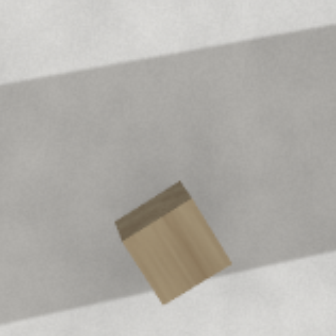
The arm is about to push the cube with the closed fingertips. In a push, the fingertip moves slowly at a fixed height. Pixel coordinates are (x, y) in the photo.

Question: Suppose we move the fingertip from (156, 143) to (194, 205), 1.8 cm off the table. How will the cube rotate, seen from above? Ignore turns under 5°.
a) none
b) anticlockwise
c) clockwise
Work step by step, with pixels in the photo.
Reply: In the photo, it goes mostly down.
The center of mass is at (171, 242). Projected to the push's height, it's at (175, 248).
The push's line passes right of the center of mass.
Pushing down, right of the center of mass, turns it clockwise.
Answer: c
